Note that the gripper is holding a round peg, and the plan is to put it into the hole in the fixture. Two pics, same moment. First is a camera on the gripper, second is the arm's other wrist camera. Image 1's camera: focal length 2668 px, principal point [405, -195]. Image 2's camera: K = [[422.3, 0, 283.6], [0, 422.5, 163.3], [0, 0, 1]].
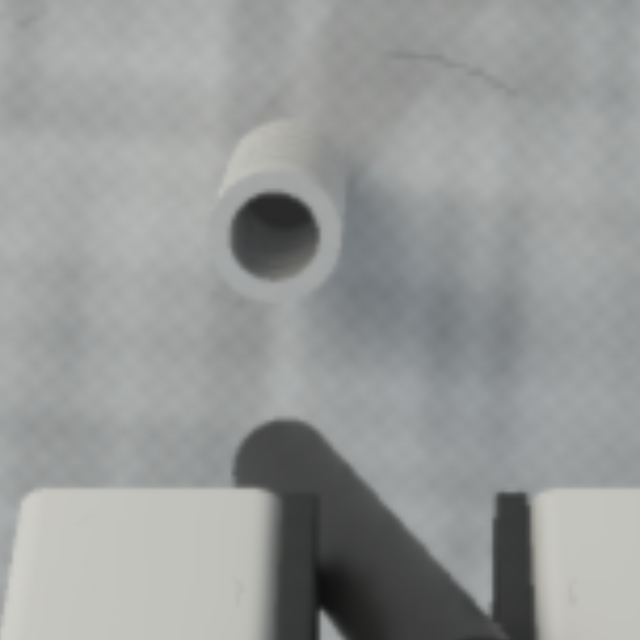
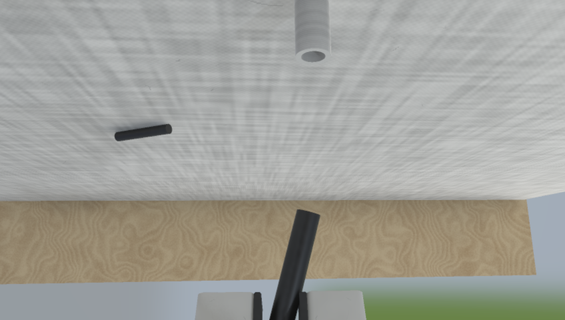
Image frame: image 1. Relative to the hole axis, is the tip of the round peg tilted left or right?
left
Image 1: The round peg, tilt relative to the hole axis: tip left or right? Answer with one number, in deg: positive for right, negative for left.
-15
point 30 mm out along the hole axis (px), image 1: [250, 336]
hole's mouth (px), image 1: [274, 236]
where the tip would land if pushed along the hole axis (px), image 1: [309, 296]
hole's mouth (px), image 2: [313, 56]
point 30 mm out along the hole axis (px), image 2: [316, 163]
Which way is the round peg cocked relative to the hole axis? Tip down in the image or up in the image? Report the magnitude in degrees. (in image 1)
1° down
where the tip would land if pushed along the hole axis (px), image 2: [304, 49]
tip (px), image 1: [282, 469]
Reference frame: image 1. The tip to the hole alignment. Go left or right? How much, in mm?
2.6 mm left
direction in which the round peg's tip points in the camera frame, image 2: [0.25, -0.95, 0.18]
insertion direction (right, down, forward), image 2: [-0.01, -0.98, 0.21]
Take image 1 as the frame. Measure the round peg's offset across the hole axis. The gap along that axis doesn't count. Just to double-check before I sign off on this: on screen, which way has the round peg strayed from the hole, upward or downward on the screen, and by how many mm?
Downward, 4.5 mm
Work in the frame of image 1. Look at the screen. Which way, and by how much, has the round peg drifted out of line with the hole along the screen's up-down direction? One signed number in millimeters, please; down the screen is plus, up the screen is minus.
+4.5 mm
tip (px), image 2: [308, 212]
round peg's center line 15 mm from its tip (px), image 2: [293, 273]
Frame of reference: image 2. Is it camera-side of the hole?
Yes.
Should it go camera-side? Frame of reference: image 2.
No.
